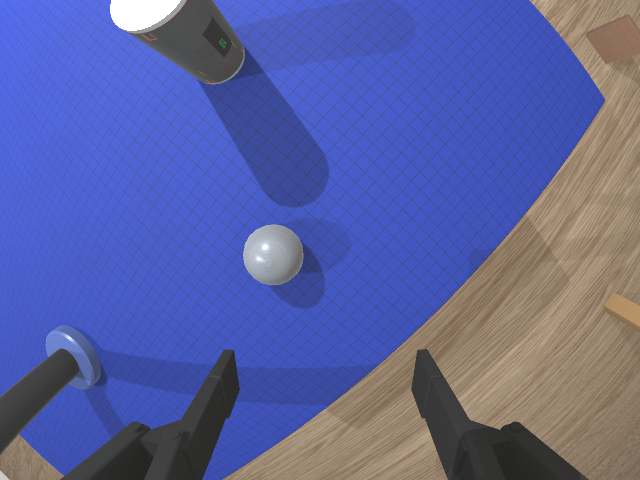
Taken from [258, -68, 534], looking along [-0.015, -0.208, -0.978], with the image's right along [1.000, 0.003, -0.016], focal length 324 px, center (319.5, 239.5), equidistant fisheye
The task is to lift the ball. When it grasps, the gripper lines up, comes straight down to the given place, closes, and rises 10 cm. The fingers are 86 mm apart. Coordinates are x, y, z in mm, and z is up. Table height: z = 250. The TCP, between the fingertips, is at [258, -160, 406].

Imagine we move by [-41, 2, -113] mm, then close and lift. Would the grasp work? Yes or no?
No
